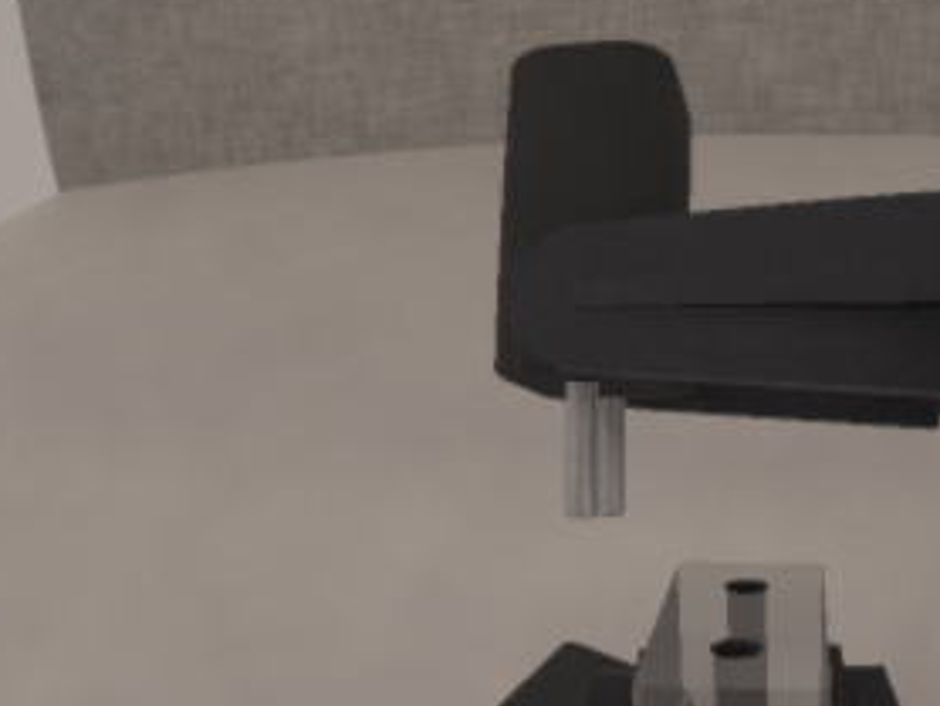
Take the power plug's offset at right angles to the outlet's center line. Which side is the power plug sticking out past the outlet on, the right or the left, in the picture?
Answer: left

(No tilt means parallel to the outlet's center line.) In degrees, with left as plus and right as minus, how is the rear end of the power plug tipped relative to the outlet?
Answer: -2°

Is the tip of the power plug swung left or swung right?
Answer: It's swung left.

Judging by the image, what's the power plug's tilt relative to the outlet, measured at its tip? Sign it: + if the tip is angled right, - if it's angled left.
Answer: -2°

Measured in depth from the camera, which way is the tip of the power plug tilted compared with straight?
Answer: Toward the camera

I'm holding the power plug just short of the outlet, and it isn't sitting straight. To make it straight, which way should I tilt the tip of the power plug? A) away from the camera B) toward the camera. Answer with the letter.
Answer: A

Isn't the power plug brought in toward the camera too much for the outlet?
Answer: No

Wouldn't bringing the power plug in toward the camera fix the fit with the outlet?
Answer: Yes
